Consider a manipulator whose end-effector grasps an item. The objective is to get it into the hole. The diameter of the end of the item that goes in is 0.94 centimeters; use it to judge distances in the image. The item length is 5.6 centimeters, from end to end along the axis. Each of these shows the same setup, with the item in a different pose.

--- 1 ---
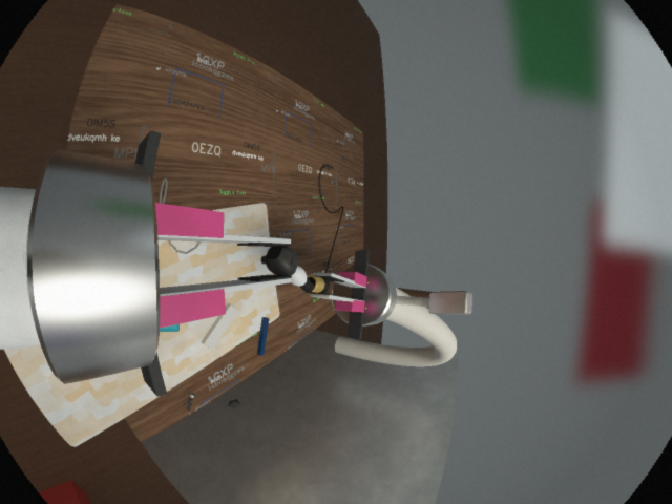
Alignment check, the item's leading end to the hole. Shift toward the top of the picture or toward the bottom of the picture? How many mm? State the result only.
up, 4 mm
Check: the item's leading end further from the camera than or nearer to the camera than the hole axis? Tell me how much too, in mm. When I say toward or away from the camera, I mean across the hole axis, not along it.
nearer, 2 mm
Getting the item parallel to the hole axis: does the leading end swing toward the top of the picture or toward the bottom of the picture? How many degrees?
up, 21.3°
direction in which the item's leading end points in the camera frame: [0.36, 0.55, 0.76]

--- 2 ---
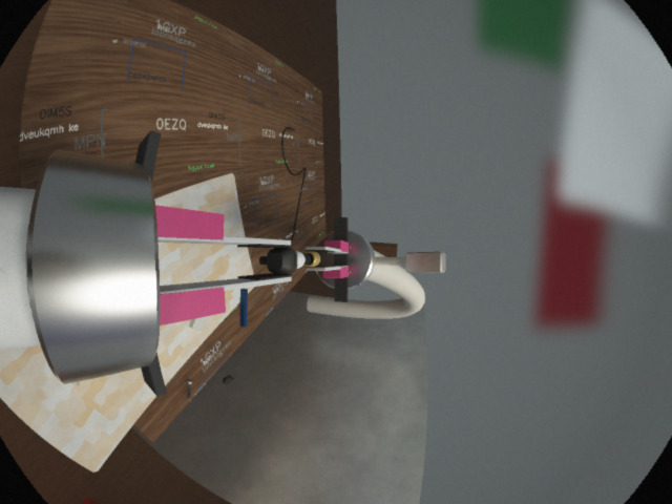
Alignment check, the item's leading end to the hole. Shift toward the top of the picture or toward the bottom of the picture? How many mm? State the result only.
0 mm
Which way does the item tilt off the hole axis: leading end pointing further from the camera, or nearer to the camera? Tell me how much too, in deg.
0.0°
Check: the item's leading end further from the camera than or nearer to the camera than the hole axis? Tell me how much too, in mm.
0 mm
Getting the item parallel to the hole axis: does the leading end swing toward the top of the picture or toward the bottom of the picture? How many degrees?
down, 0.3°
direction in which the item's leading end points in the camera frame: [0.27, 0.00, 0.96]

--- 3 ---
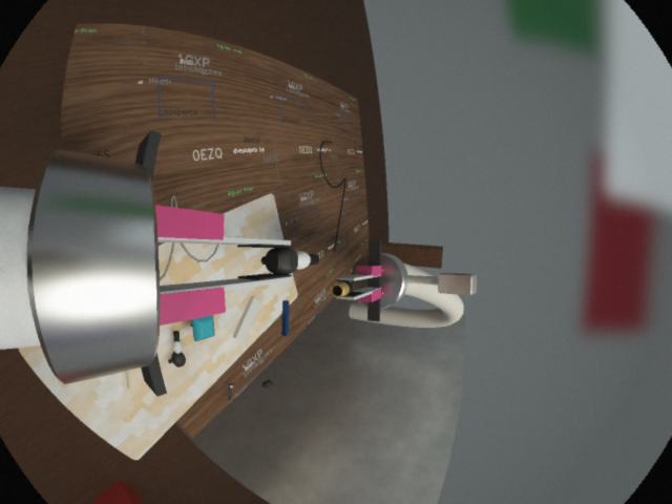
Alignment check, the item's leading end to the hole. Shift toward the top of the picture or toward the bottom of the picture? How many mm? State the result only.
down, 32 mm
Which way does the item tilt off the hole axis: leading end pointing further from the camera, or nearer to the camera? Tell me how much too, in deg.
0.0°
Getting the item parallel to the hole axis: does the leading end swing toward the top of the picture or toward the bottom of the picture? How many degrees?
0.0°
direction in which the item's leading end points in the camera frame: [0.46, 0.00, 0.89]

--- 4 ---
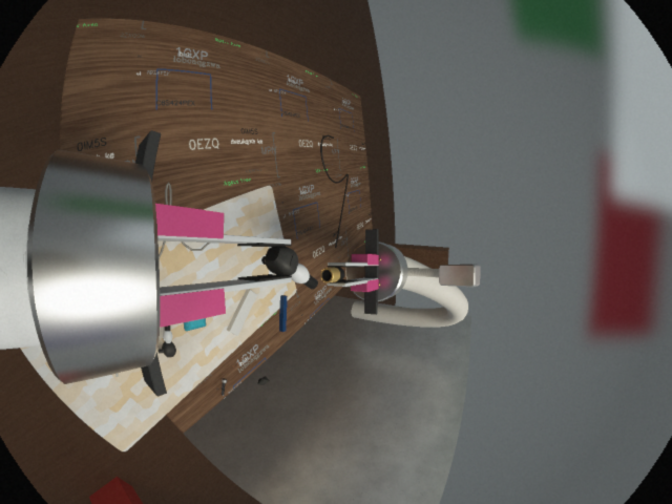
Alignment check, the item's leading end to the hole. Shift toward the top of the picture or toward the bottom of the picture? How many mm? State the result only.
up, 6 mm
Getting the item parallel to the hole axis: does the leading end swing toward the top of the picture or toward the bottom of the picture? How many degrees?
up, 26.8°
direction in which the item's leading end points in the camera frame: [0.44, 0.47, 0.77]

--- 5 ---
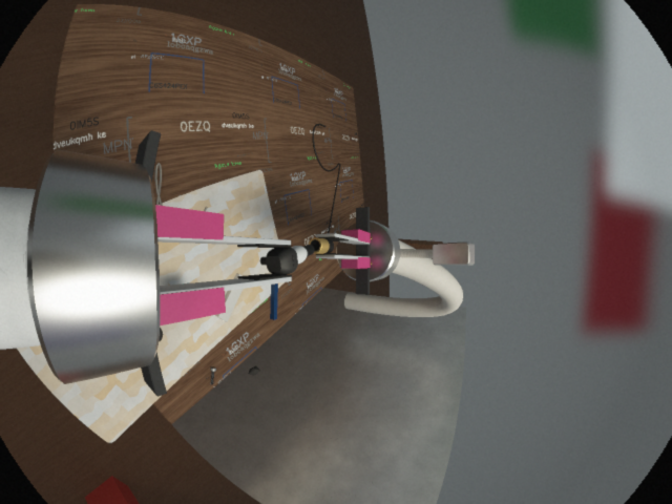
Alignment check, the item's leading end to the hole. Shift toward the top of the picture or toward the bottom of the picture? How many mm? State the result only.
up, 4 mm
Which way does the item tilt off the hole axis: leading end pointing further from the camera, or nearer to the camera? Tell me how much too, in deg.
further, 6.9°
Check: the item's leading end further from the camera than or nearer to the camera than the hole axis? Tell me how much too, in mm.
further, 1 mm
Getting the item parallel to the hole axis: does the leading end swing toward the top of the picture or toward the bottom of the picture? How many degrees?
down, 10.8°
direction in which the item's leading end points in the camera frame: [0.35, -0.19, 0.92]

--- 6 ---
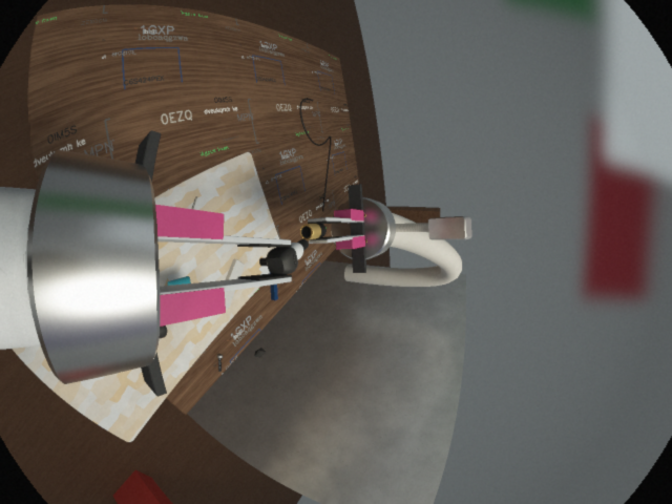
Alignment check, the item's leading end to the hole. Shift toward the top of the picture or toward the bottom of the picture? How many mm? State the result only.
up, 10 mm
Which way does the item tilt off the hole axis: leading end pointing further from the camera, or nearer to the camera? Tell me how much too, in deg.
further, 12.1°
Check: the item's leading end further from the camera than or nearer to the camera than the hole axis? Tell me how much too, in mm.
further, 4 mm
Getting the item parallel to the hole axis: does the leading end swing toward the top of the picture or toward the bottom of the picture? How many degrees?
down, 10.7°
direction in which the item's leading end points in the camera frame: [0.22, -0.30, 0.93]

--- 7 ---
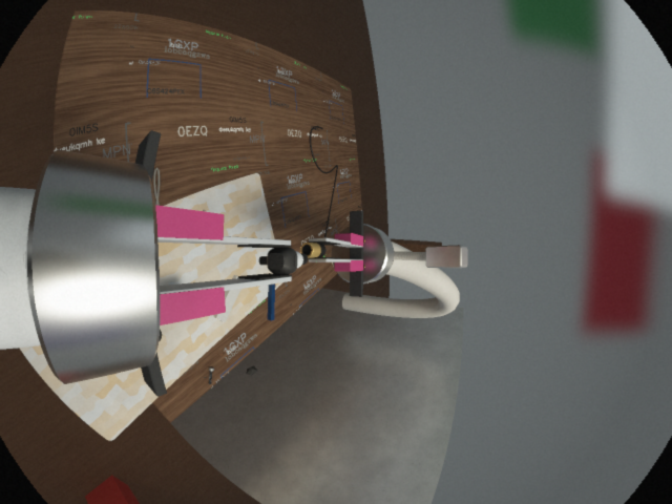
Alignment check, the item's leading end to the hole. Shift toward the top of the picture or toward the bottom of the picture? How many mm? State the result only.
up, 8 mm
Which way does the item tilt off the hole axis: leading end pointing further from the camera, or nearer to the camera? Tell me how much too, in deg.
further, 15.3°
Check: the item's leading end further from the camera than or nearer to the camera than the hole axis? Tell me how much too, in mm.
nearer, 2 mm
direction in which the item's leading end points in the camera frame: [0.21, 0.00, 0.98]

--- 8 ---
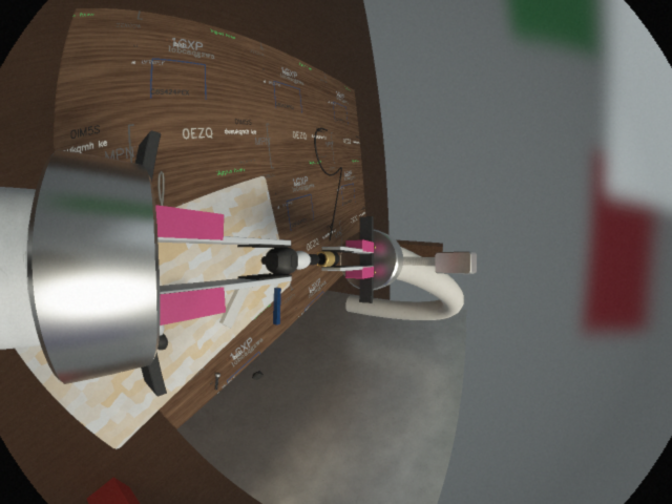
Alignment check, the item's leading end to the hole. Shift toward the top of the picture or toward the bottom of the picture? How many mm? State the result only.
0 mm
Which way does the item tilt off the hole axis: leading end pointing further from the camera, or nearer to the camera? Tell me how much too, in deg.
0.0°
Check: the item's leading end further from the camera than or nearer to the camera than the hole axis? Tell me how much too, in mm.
0 mm
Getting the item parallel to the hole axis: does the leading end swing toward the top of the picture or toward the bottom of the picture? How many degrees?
0.0°
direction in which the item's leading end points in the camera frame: [0.46, 0.00, 0.89]
